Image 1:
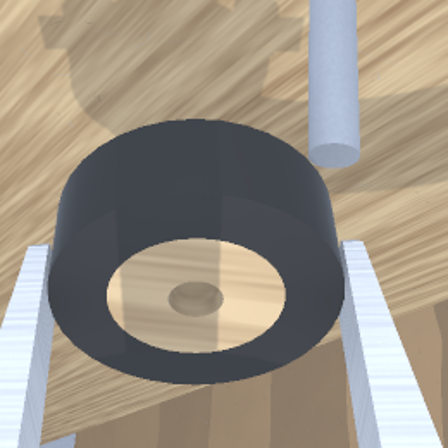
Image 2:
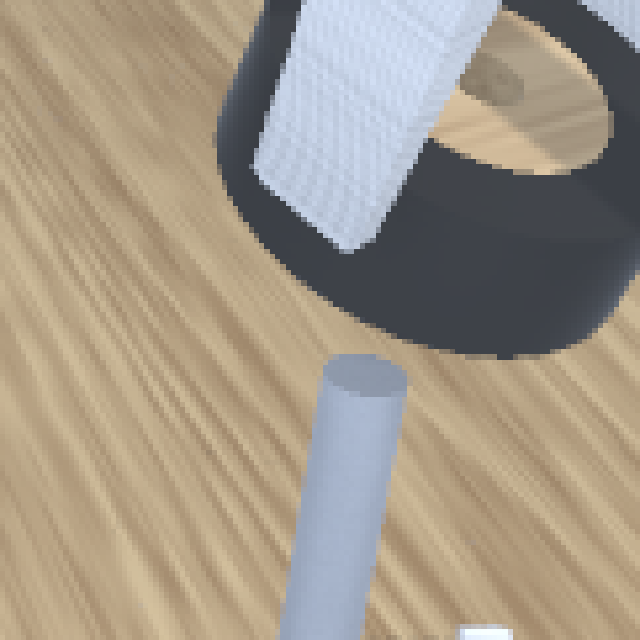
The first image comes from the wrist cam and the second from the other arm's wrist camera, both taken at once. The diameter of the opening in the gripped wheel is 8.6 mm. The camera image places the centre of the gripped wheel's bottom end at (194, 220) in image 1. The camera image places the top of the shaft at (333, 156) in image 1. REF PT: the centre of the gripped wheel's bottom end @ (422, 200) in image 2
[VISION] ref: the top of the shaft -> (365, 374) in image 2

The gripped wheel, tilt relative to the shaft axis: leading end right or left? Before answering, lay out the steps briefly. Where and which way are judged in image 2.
Leading end at (422, 200)
10 mm back along its center line: (458, 129)
If it were straight, that would be at (437, 111)
The difference has a component of 23.4 px right
At about 9.87 px/mm, that's 23.4 / 9.87 = 2.4 mm
Its tail end leans asin(2.4 / 10) = 14° that way, so its leading end points left
So: left

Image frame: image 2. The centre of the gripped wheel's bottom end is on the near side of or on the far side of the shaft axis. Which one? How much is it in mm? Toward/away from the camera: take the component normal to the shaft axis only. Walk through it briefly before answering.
Image 2: leading end at (422, 200), shaft at (365, 374)
Image 1: leading end at (194, 220), shaft at (333, 156)
Let g be the gap along the axis, d the offset away from image 2's camera, and s the offset to the right in image 2
s ≈ 2.6 mm
In image 2 it looks 18.8 mm out along the axis: 0.88 g + 0.48 d = 18.8
In image 1 it looks -23.2 mm across the axis (right is positive): -0.92 d - 0.39 s = -23.2
Solving: g = 8.2 mm, d = 24.1 mm
So: far side, 24.1 mm

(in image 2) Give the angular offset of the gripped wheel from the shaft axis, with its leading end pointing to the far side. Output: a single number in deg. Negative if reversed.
14

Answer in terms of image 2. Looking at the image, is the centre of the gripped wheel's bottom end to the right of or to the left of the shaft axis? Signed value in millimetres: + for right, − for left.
2.6

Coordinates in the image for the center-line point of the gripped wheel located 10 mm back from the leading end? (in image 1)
(195, 265)

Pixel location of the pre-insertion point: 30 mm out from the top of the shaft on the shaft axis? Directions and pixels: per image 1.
(335, 335)

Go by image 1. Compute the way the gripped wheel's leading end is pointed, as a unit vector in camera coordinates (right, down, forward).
[0.01, -0.66, 0.75]

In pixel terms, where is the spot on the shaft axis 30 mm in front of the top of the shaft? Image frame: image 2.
(414, 84)

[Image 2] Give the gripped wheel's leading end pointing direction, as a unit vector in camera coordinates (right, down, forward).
[-0.28, 0.66, 0.69]

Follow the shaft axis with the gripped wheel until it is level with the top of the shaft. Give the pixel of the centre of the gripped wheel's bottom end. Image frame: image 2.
(410, 270)

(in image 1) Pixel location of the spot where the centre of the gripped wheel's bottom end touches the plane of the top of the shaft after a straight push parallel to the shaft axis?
(197, 176)

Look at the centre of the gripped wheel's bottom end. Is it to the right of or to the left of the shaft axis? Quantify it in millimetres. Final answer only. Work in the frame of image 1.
left, 22.6 mm

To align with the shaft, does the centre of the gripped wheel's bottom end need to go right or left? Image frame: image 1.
right
